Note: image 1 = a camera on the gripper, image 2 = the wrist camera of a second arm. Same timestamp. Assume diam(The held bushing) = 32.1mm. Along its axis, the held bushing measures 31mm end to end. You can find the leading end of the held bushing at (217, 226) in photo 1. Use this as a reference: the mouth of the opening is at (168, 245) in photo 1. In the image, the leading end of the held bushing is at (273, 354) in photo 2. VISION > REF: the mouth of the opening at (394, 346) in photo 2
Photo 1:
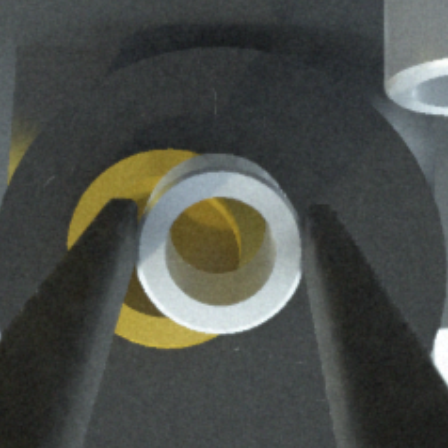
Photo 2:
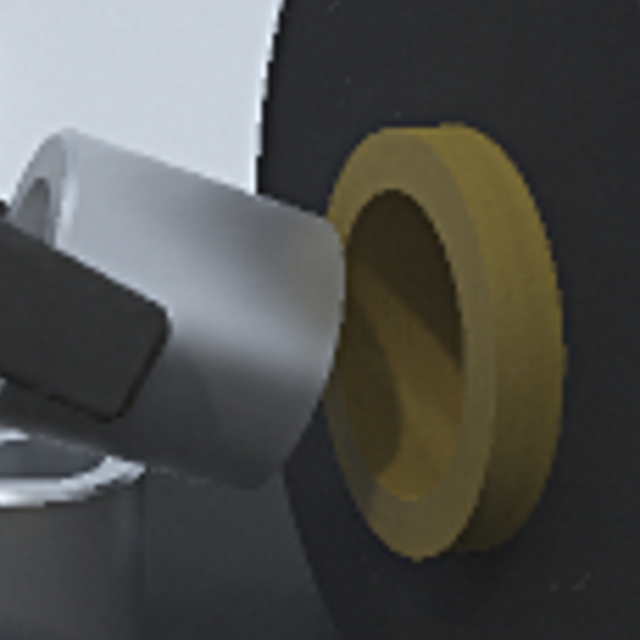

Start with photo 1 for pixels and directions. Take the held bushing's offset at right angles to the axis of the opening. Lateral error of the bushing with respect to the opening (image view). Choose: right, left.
Right

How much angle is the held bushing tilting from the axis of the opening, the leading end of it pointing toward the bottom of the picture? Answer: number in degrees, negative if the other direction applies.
-21

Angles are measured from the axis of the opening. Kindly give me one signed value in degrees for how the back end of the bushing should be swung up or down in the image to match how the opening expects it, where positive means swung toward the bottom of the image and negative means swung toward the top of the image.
-21°

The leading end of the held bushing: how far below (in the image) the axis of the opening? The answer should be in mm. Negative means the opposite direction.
-2

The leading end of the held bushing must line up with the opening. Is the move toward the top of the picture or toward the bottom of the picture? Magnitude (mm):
2 mm down

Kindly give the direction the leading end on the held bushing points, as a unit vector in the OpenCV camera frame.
[-0.06, -0.21, 0.98]

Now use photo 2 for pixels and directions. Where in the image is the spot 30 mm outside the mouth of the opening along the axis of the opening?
(121, 369)

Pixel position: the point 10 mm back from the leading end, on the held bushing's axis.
(192, 329)

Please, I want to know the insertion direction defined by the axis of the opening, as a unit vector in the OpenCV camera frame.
[0.95, -0.10, 0.29]

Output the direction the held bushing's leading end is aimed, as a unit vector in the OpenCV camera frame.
[0.90, 0.25, 0.36]

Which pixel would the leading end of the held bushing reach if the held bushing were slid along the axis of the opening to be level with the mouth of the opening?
(352, 347)

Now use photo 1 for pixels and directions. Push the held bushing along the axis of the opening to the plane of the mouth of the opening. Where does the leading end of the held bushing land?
(217, 235)
